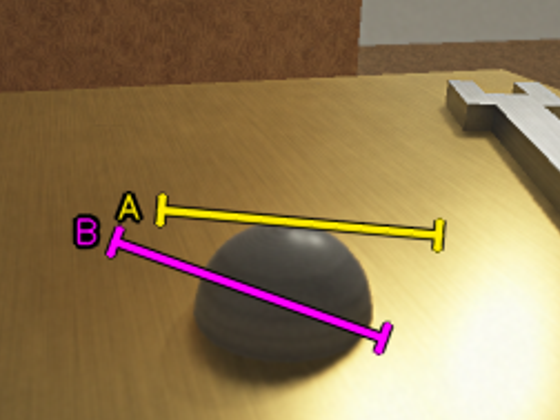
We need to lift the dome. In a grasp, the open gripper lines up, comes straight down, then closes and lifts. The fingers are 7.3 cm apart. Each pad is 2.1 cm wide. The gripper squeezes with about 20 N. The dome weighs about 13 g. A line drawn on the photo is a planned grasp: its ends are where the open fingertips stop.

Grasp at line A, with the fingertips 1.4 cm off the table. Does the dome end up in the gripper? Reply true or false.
false
